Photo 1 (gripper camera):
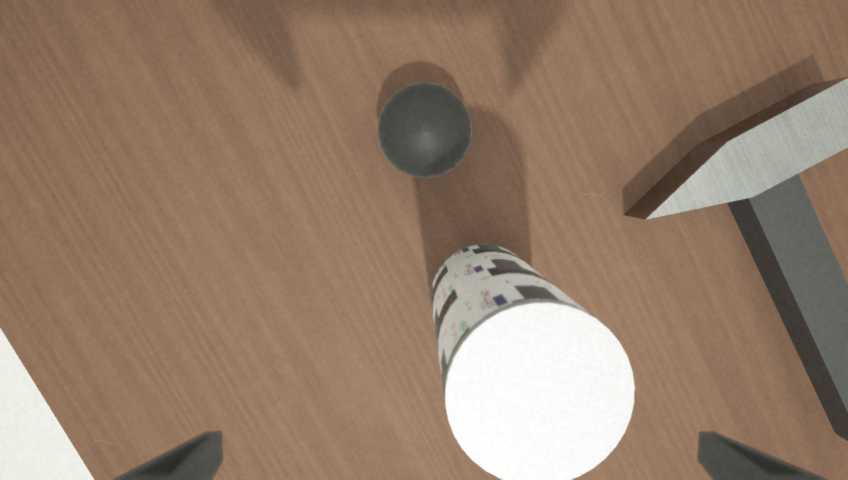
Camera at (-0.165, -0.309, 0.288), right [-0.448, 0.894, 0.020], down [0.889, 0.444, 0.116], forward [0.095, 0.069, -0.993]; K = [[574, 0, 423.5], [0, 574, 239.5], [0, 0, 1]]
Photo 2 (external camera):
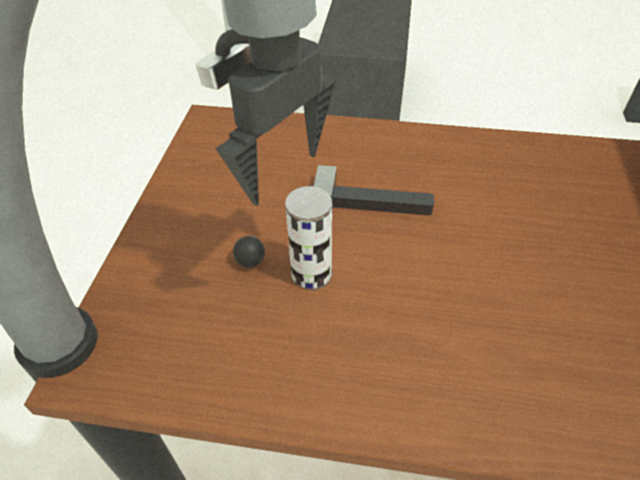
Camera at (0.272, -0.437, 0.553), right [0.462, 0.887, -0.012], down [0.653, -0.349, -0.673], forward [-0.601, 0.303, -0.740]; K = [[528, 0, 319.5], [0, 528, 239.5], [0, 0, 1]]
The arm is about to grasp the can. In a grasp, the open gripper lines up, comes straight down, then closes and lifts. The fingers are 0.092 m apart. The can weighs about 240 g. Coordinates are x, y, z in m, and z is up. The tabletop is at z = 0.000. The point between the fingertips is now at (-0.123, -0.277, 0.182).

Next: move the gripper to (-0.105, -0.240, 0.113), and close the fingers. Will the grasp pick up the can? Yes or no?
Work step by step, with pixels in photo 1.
Open fingertips: (378, 438) and (663, 439)
Their height above the table: 0.113 m
Way in: clear.
The fingers overlap it by 0.021 m from their tips.
They meet a corner or a slope.
That's too steep for friction to hold.
Answer: No
